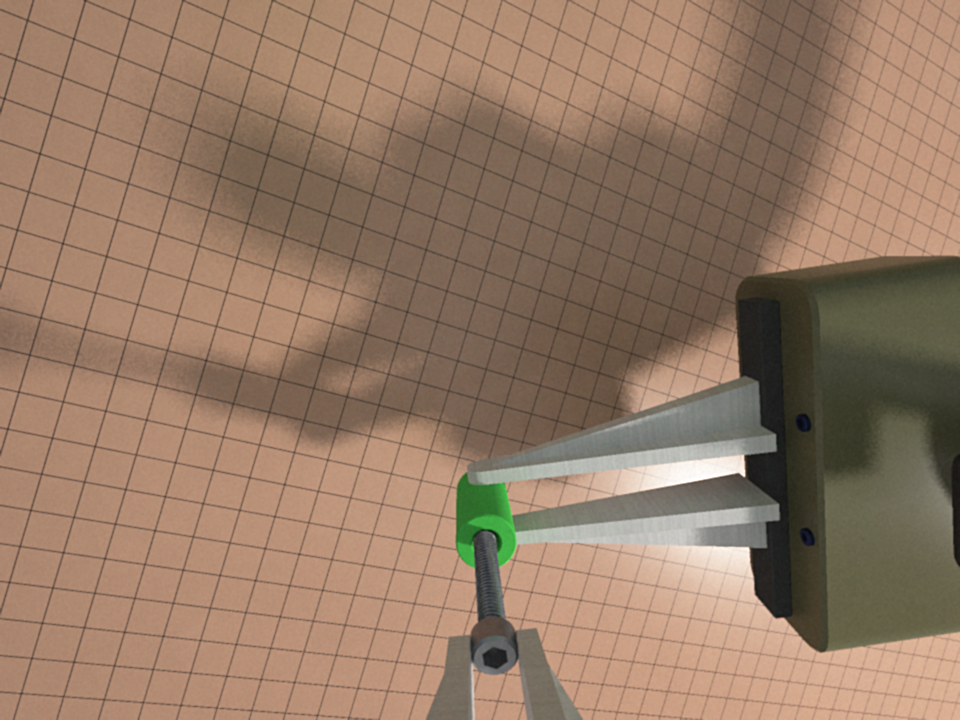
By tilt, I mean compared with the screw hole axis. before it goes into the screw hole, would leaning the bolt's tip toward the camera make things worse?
yes

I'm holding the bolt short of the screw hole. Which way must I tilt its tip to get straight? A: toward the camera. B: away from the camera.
B

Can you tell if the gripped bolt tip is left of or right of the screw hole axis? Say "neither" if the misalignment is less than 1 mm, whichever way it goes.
neither

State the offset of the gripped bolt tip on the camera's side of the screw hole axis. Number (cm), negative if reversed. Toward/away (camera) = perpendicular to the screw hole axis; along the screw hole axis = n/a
0.1

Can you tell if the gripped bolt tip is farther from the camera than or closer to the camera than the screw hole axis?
closer
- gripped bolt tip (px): x=484, y=540
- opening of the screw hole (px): x=486, y=543
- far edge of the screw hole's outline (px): x=487, y=556
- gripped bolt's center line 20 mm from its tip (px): x=489, y=591
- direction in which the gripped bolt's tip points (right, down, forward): [-0.04, -0.26, 0.96]
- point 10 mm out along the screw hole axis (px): x=488, y=564

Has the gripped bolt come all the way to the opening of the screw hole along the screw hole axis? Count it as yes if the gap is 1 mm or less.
yes
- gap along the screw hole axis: 0.1 cm
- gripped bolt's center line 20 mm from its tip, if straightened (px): x=488, y=585
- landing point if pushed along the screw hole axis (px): x=484, y=538
